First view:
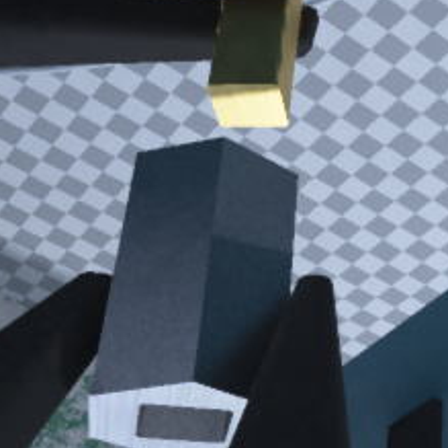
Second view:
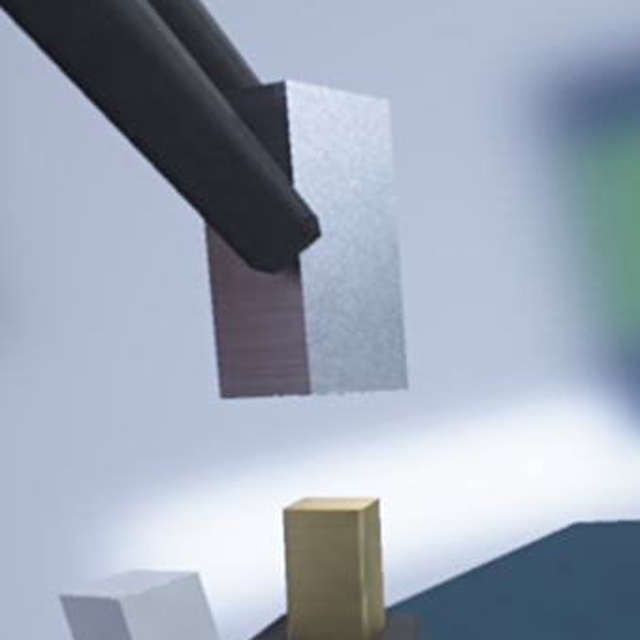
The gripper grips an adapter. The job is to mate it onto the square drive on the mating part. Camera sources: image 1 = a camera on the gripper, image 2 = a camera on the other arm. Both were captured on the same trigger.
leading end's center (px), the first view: x=214, y=187
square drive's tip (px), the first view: x=248, y=106
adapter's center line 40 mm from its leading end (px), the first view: x=184, y=415
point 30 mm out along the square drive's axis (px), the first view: x=227, y=254
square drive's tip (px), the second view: x=332, y=501
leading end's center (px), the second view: x=320, y=394
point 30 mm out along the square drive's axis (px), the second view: x=324, y=310
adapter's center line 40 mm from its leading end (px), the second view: x=299, y=124
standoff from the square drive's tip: 17.2 mm
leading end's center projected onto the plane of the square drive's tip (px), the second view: x=325, y=506
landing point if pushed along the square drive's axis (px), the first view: x=227, y=106
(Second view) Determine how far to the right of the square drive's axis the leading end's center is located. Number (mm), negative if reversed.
-1.2
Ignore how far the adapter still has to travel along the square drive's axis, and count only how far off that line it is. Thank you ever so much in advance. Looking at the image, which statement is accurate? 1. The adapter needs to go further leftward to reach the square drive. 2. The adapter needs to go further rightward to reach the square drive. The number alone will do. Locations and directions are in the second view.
2
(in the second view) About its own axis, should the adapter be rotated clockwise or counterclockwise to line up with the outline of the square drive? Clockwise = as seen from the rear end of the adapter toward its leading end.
counterclockwise
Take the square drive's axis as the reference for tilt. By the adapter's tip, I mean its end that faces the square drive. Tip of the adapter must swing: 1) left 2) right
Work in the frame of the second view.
1
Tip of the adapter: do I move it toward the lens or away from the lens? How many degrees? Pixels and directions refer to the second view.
Away from the lens, 2.9°
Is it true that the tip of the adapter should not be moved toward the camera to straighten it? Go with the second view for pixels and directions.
Yes
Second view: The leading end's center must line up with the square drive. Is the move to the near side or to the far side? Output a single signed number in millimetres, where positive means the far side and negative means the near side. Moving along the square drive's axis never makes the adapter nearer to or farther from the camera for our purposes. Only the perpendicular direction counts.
3.6
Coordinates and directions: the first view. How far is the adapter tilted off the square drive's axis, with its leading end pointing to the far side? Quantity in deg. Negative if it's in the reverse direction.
3.2
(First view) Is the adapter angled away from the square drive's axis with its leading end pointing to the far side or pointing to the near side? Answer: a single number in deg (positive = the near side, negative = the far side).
-3.2
